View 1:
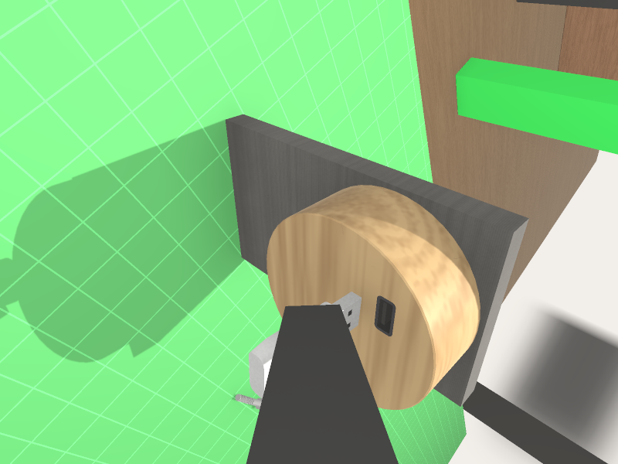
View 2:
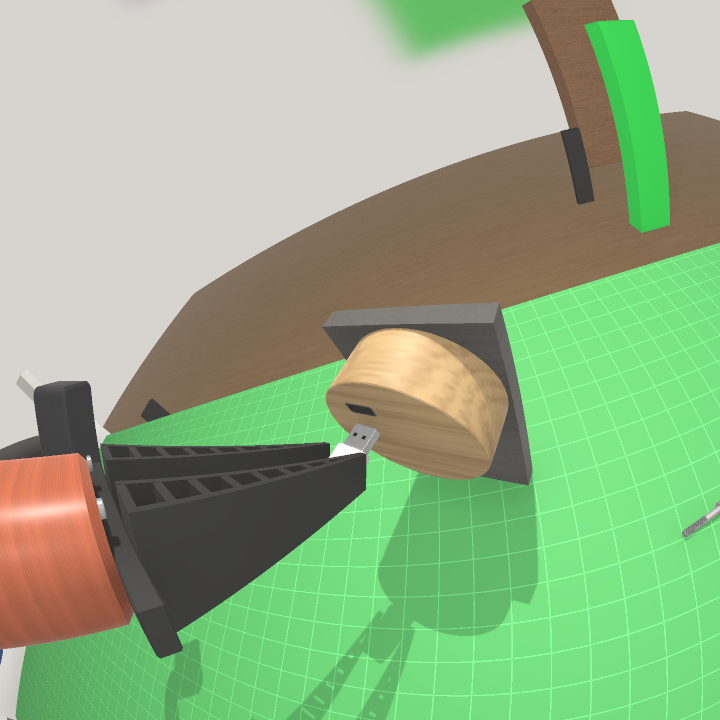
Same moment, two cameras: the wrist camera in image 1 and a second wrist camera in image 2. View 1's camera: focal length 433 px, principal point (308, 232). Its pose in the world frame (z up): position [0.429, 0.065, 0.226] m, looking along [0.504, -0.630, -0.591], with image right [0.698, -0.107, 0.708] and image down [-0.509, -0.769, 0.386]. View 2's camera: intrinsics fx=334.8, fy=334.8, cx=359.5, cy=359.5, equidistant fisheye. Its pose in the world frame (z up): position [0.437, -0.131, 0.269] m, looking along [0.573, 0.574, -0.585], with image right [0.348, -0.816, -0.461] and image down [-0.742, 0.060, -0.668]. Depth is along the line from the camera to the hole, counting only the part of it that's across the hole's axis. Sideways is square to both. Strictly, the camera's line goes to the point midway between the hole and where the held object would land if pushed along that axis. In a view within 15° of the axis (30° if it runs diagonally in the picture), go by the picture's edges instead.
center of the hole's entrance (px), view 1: (384, 316)
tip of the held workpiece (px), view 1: (355, 308)
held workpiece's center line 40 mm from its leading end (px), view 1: (262, 371)
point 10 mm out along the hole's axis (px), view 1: (365, 332)
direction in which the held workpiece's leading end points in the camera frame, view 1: [0.70, -0.32, 0.63]
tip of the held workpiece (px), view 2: (368, 428)
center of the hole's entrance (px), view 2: (360, 409)
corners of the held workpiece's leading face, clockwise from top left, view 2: (356, 422), (376, 428), (380, 434), (361, 427)
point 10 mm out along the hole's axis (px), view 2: (349, 428)
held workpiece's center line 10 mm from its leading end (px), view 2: (356, 446)
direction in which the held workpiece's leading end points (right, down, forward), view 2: [0.52, -0.74, 0.43]
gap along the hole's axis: 3.2 mm
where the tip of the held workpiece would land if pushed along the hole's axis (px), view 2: (371, 422)
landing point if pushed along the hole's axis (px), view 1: (361, 303)
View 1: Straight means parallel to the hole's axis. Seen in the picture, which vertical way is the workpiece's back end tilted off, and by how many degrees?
Up, 2.6°
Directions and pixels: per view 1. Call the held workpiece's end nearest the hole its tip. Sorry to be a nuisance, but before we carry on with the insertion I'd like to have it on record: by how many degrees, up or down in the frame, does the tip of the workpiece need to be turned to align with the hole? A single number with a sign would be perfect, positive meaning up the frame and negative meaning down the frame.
+2.6°
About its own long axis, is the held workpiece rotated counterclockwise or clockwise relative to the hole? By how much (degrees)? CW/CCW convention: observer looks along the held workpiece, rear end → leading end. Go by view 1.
counterclockwise, 0.7°
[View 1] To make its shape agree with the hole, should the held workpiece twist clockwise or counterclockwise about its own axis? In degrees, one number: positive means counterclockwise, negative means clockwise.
-0.7
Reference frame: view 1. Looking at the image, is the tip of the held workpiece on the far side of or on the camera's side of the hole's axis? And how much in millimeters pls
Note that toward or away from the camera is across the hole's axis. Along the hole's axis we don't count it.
far side, 5.6 mm
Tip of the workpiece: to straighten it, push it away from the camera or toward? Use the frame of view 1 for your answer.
Toward
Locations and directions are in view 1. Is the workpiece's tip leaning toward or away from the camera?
It's leaning away from the camera.
